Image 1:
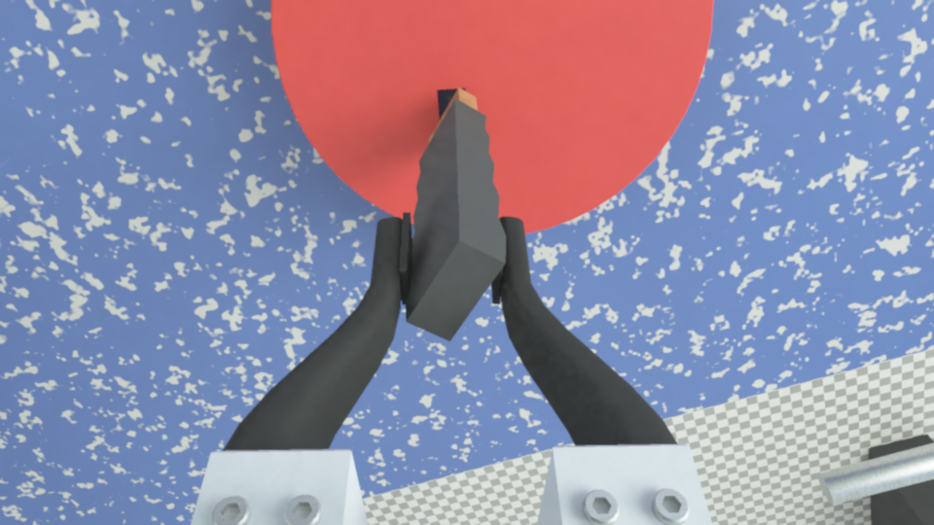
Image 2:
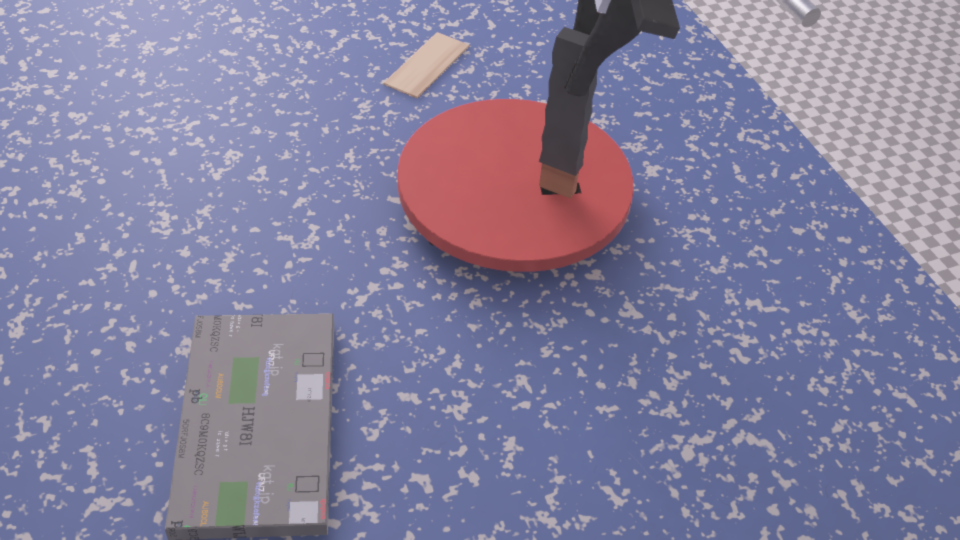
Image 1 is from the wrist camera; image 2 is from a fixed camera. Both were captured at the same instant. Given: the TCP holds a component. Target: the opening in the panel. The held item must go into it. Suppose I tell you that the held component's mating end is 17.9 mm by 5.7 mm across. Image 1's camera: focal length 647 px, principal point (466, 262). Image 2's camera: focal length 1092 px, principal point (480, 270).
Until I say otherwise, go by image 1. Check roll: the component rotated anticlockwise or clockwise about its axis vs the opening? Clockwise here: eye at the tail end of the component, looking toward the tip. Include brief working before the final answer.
Across its tip, its midline runs from (443, 113) to (459, 122)
Matched to the opening, that would run from (442, 118) to (461, 117)
So it's rolled about 34° clockwise
Final answer: Clockwise
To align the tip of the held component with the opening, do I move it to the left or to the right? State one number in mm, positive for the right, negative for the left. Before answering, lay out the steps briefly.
Tip at (451, 117), opening at (453, 123)
Gap along the axis ≈ 0.2 mm
Pushed straight in, it lands at (451, 117)
Its miss has a component of 2.0 px to the left
Scale that way ≈ 3.43 px/mm
Offset = 2.0 / 3.43 = 0.6 mm
Final answer: +0.6
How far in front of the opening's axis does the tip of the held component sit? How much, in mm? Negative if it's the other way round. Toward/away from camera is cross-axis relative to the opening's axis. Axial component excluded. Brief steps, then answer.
Image 1: tip at (451, 117), opening at (453, 123)
Image 2: tip at (557, 189), opening at (560, 188)
Let g be the gap along the axis, d the offset away from image 1's camera, and s the offset to the right in image 1
s ≈ -0.6 mm
In image 1 it looks -1.6 mm out along the axis: 0.32 g + 0.95 d = -1.6
In image 2 it looks -0.5 mm out along the axis: 0.73 g + 0.14 d + 0.67 s = -0.5
Solving: g = 0.2 mm, d = -1.8 mm
Final answer: +1.8
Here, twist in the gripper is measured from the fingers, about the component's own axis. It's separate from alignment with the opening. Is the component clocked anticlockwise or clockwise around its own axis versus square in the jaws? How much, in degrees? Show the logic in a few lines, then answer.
Across its tip, its midline runs from (443, 113) to (459, 122)
Square in the fingers, that would run from (442, 117) to (461, 117)
So it's rolled about 30° clockwise
Final answer: 30° clockwise
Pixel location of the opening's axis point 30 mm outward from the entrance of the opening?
(454, 162)
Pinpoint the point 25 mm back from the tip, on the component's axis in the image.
(452, 149)
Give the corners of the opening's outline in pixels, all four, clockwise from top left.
(436, 89), (465, 87), (469, 155), (442, 157)
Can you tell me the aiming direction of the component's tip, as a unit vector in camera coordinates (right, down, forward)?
[-0.03, -0.51, 0.86]
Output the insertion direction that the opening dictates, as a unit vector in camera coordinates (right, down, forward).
[-0.03, -0.51, 0.86]
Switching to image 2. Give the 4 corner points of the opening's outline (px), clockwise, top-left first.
(539, 183), (579, 182), (581, 193), (541, 195)
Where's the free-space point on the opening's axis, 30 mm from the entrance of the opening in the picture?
(567, 143)
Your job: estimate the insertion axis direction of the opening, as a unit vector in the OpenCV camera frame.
[-0.05, 0.67, 0.74]
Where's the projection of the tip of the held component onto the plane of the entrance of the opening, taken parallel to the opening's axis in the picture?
(557, 189)
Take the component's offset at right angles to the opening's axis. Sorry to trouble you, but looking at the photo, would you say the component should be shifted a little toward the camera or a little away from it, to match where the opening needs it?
away
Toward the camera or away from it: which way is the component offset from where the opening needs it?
Toward
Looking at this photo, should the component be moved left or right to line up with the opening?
It should be moved right.
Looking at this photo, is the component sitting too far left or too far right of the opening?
It's sitting too far left.
